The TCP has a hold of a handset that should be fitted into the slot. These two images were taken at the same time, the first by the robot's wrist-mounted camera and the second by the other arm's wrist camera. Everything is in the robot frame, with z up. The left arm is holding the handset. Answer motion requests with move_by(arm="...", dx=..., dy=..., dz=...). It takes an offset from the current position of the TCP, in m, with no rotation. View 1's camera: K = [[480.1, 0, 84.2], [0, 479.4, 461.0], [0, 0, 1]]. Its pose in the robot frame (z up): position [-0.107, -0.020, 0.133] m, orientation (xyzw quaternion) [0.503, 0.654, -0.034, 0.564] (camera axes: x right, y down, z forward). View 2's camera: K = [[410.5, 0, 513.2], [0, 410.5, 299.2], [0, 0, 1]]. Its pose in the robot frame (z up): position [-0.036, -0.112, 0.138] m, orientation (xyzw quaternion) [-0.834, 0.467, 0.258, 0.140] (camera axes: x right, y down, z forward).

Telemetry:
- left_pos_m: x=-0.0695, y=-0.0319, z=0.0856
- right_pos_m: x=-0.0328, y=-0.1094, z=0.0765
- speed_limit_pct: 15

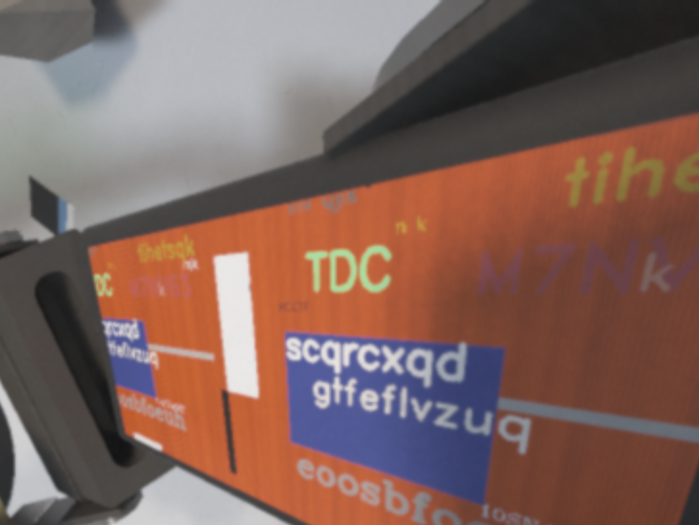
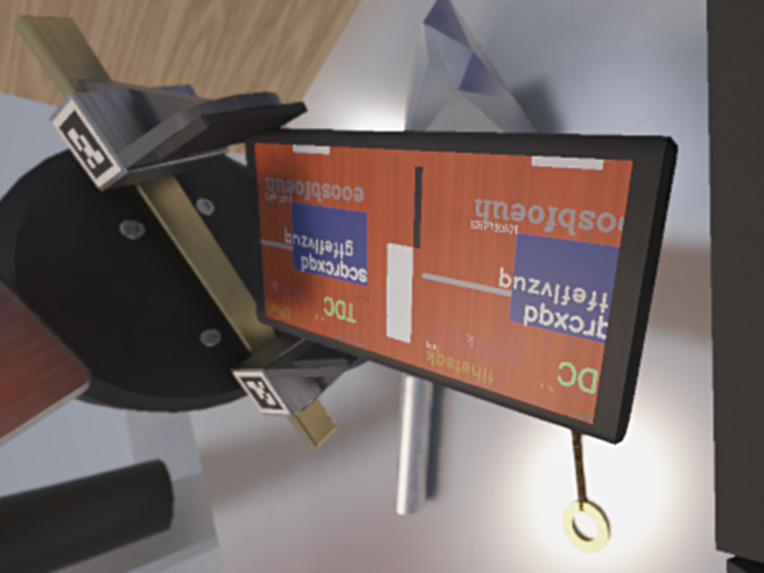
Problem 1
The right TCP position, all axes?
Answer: x=-0.0328, y=-0.1094, z=0.0765
